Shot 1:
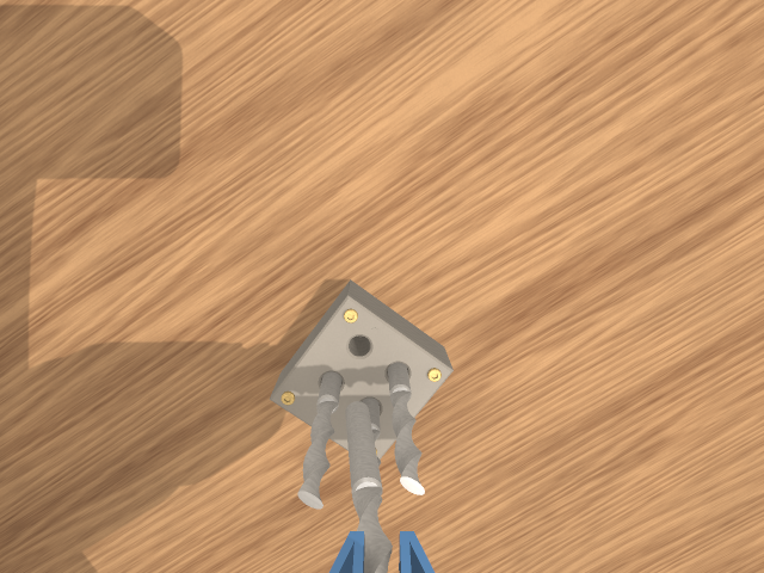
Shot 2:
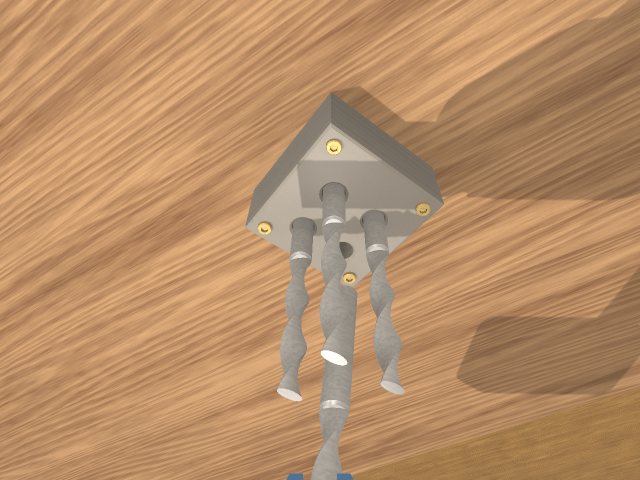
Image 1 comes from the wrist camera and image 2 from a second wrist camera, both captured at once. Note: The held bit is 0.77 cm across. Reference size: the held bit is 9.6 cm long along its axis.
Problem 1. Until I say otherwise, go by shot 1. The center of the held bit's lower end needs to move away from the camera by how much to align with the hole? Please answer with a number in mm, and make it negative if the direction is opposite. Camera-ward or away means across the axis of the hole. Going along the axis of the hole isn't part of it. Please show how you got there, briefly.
Shot 1: leading end at (357, 411), hole at (359, 346)
Shot 2: leading end at (345, 292), hole at (342, 252)
Let g be the gap along the axis, d the offset away from shot 1's camera, and s the offset to the right in shot 1
s ≈ 0.4 mm
In shot 1 it looks 20.9 mm out along the axis: 0.34 g + 0.94 d = 20.9
In shot 2 it looks 13.0 mm out along the axis: 0.63 g - 0.77 d - 0.09 s = 13.0
Solving: g = 33.2 mm, d = 10.2 mm
=> -10.2
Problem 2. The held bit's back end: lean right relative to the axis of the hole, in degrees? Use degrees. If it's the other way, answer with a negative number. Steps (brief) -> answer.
Leading end at (357, 411)
50 mm back along its center line: (369, 510)
If it were straight, that would be at (351, 511)
The difference has a component of 18.2 px right
At about 4.28 px/mm, that's 18.2 / 4.28 = 4.3 mm
Its back end leans asin(4.3 / 50) = 5° that way, so its leading end points left
=> 5
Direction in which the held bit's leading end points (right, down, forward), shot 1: [-0.11, -0.23, 0.97]
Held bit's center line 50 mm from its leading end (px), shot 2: (331, 436)
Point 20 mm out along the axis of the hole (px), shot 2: (343, 287)
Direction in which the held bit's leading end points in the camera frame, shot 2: [0.11, -0.61, 0.79]
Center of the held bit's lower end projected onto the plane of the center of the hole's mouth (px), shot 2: (343, 230)
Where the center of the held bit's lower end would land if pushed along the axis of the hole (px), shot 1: (359, 371)
